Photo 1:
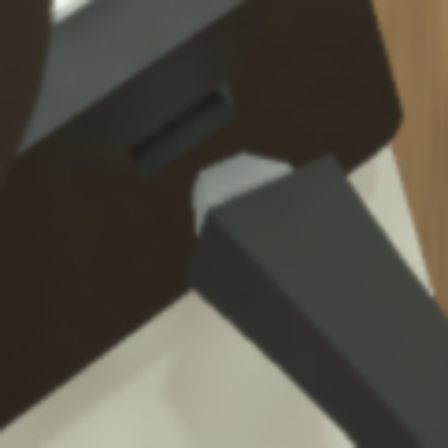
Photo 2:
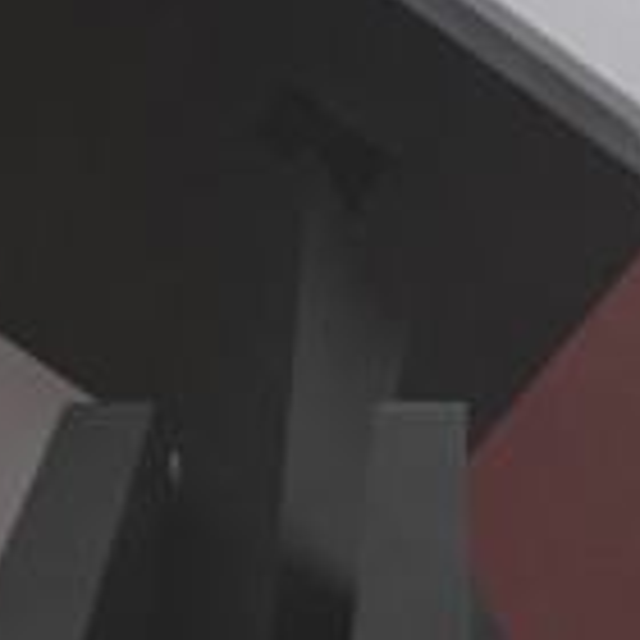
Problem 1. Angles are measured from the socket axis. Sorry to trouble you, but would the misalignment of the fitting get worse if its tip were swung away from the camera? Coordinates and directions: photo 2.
No

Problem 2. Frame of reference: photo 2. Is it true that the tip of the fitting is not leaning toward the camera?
No

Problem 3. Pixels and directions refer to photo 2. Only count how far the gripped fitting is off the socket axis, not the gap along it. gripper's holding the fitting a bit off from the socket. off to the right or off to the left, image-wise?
to the left

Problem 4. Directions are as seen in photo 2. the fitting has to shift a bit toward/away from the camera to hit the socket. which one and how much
toward, 3 mm

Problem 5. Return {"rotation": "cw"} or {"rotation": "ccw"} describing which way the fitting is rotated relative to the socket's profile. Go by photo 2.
{"rotation": "cw"}

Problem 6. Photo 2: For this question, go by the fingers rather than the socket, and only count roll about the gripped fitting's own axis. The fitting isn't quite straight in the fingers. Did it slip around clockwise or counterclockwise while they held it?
It slipped around counterclockwise, 25 degrees.

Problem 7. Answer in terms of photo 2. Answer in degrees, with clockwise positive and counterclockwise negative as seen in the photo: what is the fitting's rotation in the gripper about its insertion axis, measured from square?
-25°
